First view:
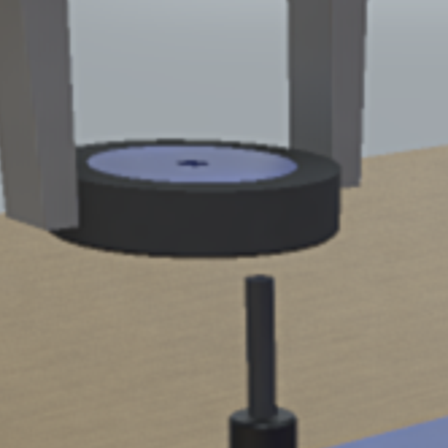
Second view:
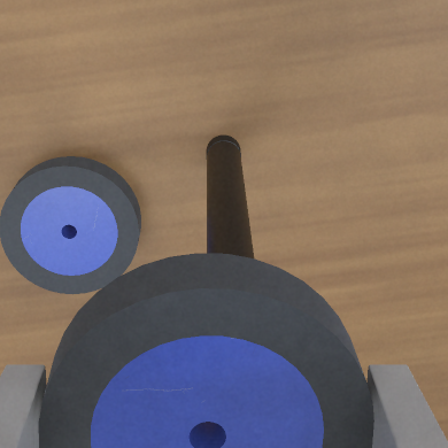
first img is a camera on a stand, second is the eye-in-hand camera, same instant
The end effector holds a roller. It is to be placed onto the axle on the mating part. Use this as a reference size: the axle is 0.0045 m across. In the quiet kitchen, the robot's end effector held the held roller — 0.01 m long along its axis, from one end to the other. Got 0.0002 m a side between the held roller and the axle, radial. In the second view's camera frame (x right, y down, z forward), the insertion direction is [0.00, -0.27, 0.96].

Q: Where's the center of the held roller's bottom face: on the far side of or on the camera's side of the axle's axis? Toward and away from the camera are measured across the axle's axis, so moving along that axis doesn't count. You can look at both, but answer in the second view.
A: camera's side
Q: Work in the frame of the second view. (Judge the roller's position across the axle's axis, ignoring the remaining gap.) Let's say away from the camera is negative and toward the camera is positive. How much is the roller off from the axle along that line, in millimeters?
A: +9 mm
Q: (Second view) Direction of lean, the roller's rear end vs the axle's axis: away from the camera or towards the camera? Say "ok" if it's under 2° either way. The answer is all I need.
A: ok
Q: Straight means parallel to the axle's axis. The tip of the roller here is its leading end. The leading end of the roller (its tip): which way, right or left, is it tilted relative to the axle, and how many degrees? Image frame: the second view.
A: Left, 2°
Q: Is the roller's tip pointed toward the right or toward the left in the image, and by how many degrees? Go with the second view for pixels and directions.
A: Toward the left, 2°
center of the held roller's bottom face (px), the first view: [192, 229]
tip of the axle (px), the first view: [259, 278]
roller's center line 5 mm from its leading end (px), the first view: [192, 195]
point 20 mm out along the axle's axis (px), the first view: [256, 143]
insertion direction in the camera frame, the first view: [-0.01, 0.96, 0.28]
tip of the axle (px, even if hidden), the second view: [240, 412]
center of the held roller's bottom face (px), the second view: [205, 387]
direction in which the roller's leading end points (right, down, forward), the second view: [-0.03, -0.28, 0.96]
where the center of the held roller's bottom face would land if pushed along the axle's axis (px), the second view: [205, 360]
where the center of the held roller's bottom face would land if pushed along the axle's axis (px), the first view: [193, 272]
